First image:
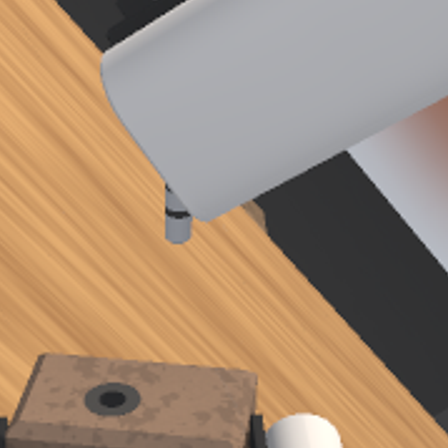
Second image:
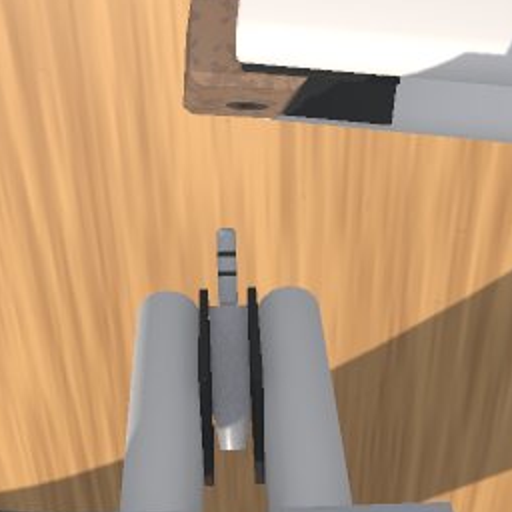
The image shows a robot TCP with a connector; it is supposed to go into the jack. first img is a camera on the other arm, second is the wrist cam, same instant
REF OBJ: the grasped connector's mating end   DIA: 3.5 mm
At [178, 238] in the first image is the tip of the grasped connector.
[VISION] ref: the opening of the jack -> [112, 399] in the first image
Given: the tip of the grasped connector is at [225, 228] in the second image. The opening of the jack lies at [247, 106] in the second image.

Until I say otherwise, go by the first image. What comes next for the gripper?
Tilt the connector's rear end 4° farther from the camera, pivoting on its tip. Move the connector 9 mm left and 2 mm closer to the camera. Then push it straight in.
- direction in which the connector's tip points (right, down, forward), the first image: [0.03, 0.71, 0.70]
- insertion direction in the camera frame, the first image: [0.05, 0.76, 0.64]
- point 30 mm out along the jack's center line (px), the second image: [240, 264]
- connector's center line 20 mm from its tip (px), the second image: [229, 338]
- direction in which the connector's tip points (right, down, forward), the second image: [-0.03, -1.00, 0.00]
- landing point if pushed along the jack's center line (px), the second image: [231, 96]
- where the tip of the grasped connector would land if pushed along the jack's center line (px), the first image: [177, 389]

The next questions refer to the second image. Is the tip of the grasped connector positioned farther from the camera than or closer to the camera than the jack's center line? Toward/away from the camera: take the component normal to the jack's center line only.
closer
